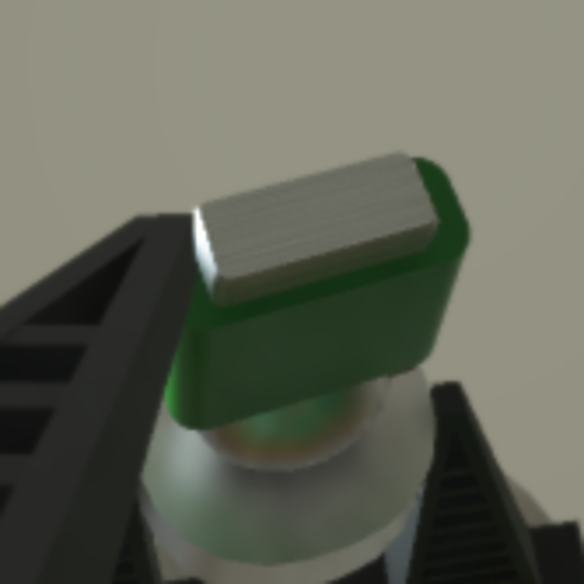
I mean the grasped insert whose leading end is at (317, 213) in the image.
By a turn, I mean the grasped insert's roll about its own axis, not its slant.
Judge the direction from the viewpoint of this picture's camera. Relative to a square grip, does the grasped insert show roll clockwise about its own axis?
no
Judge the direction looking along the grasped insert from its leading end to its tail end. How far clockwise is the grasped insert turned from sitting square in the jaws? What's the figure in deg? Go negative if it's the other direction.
-11
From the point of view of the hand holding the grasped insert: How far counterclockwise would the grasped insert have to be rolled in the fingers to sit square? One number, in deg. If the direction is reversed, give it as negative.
11
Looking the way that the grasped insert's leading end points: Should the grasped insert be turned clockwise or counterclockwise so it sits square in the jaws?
counterclockwise
